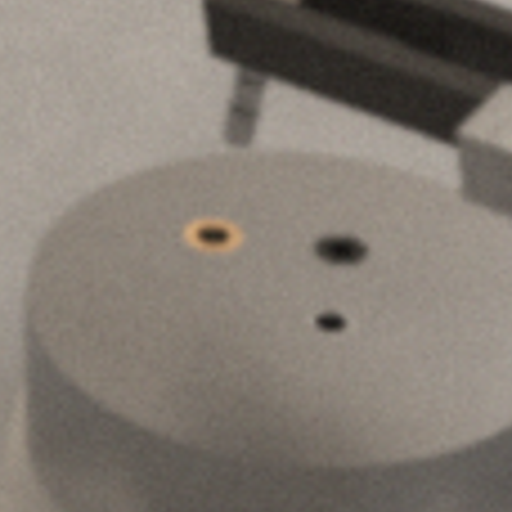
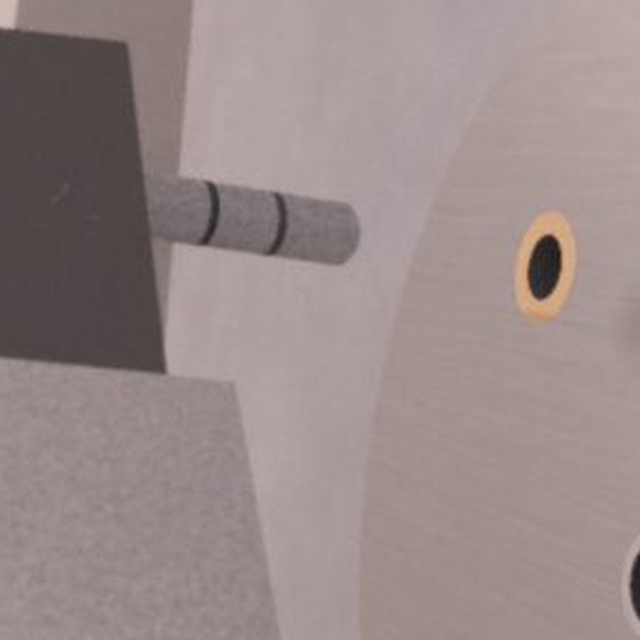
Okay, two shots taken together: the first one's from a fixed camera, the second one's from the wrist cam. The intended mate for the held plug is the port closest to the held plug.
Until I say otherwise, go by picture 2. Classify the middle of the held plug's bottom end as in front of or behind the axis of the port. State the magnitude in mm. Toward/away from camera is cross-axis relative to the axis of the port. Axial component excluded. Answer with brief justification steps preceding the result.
Picture 2: leading end at (349, 235), port at (544, 267)
Picture 1: leading end at (236, 141), port at (213, 235)
Let g be the gap along the axis, d the offset away from picture 2's camera, and s the offset downward in picture 2
s ≈ 1.6 mm
In picture 2 it looks 19.2 mm out along the axis: 0.87 g + 0.49 d = 19.2
In picture 1 it looks 3.5 mm across the axis (right is positive): -0.99 d - 0.13 s = 3.5
Solving: g = 24.2 mm, d = -3.7 mm
So: 3.7 mm in front
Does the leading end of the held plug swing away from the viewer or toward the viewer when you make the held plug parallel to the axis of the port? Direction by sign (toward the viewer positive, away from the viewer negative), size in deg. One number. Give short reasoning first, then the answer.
If it were straight, the held plug would be seen about 67° from end-on
It's seen about 59° from end-on
Its back end leans 67 - 59 = 8° toward the viewer, so its leading end points away from the viewer
So: 8
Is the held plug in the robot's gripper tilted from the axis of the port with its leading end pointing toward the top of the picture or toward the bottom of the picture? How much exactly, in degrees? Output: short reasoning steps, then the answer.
Leading end at (349, 235)
20 mm back along its center line: (172, 208)
If it were straight, that would be at (165, 191)
The difference has a component of 15.3 px toward the bottom of the picture
At about 10.35 px/mm, that's 15.3 / 10.35 = 1.5 mm
Its back end leans asin(1.5 / 20) = 4° that way, so its leading end points toward the top of the picture
So: 4° up
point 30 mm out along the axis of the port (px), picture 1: (221, 109)
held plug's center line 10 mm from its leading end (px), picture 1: (246, 101)
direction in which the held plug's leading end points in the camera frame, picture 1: [-0.25, 0.68, 0.69]
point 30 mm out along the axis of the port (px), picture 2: (286, 204)
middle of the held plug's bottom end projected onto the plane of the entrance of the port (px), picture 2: (560, 286)
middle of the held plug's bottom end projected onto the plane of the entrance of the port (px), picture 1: (230, 242)
